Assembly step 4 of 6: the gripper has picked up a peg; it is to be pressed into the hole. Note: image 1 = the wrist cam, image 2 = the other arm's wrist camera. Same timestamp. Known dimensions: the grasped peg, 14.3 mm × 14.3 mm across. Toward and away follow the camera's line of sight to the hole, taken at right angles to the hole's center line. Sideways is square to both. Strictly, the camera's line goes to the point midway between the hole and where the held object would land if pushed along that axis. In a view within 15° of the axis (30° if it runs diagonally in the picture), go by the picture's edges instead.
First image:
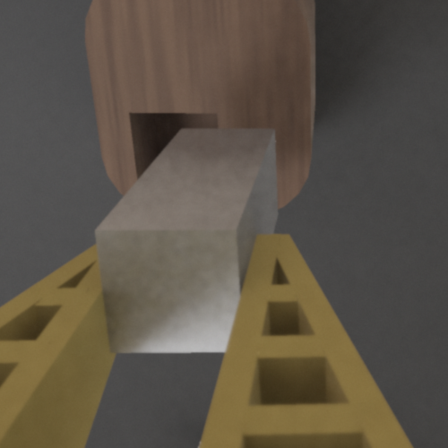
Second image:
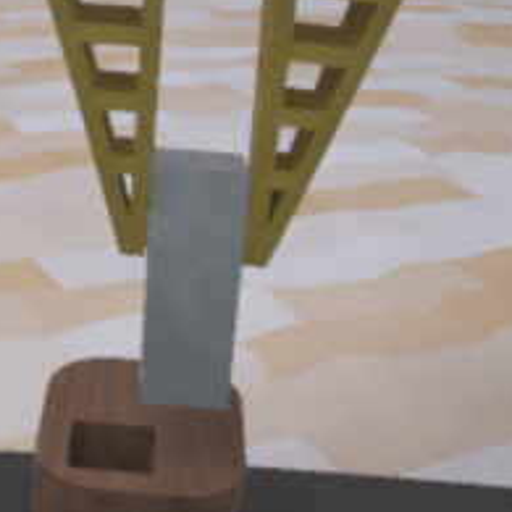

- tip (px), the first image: (230, 172)
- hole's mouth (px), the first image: (176, 152)
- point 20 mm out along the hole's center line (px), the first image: (149, 209)
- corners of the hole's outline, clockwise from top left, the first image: (128, 112), (217, 113), (222, 190), (138, 190)
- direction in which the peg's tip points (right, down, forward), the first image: [-0.01, -0.30, 0.95]
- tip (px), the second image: (182, 388)
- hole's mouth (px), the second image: (111, 446)
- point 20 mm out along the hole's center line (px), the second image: (119, 342)
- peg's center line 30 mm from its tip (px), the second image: (195, 212)
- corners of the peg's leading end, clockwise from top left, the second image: (139, 368), (223, 374), (227, 409), (138, 402)
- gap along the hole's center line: 11.6 mm
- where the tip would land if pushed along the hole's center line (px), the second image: (175, 446)
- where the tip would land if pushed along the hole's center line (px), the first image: (239, 143)
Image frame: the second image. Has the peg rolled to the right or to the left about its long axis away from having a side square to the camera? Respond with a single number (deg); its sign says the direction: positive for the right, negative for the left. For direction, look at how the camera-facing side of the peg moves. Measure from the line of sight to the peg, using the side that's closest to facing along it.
3.1
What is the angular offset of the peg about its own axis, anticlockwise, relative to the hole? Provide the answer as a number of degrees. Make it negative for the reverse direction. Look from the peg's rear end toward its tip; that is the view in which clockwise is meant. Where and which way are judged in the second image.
1.0
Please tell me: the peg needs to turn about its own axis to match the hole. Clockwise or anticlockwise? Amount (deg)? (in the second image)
clockwise, 1.0 deg
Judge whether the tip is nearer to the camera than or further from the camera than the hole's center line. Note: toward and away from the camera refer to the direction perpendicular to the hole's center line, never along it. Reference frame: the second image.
further
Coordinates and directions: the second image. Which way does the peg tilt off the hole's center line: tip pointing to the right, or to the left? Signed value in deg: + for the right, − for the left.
1.3
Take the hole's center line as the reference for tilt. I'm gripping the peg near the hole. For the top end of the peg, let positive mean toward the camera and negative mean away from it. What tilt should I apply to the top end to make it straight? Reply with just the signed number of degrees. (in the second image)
6.8
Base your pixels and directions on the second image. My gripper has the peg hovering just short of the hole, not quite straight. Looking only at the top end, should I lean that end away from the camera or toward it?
Toward the camera.
